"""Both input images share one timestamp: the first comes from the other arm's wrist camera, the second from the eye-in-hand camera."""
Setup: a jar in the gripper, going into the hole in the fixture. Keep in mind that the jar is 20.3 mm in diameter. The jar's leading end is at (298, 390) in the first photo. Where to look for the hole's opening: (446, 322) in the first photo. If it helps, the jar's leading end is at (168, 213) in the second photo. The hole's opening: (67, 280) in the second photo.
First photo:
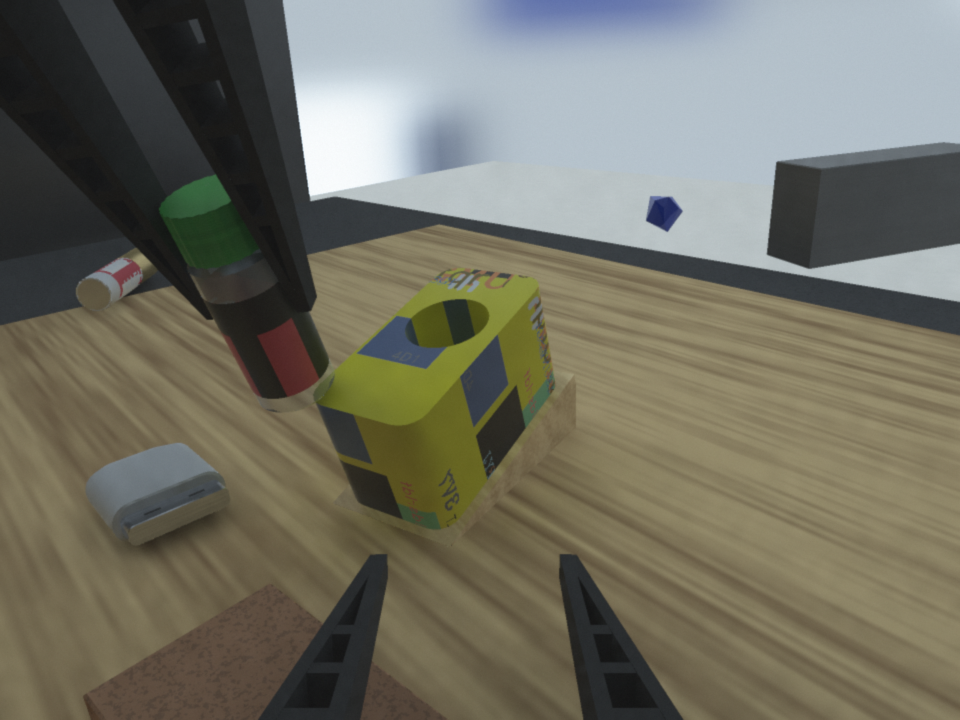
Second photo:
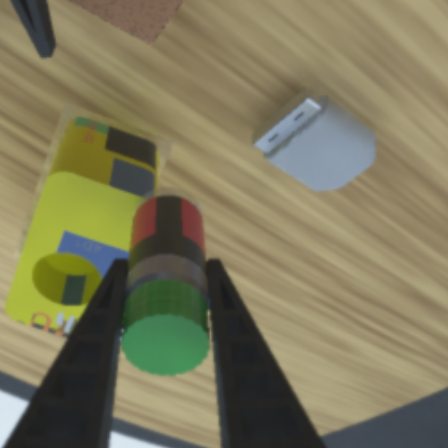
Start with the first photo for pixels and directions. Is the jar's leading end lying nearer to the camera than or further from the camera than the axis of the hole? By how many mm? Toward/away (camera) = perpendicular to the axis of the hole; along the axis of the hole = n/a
11 mm nearer
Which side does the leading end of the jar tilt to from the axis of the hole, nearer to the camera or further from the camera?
further
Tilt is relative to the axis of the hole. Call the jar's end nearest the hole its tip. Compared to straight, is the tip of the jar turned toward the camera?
No
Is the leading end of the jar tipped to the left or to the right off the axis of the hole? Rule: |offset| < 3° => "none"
none
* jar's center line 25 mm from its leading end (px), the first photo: (261, 311)
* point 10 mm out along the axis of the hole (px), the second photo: (62, 301)
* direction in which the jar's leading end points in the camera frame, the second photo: [0.00, -0.36, 0.93]
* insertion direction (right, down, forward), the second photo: [0.00, -0.41, 0.91]
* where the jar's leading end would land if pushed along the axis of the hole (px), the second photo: (168, 210)
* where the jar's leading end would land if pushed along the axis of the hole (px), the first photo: (300, 394)
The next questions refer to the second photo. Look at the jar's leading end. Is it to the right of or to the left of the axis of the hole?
right
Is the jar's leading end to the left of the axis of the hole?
no
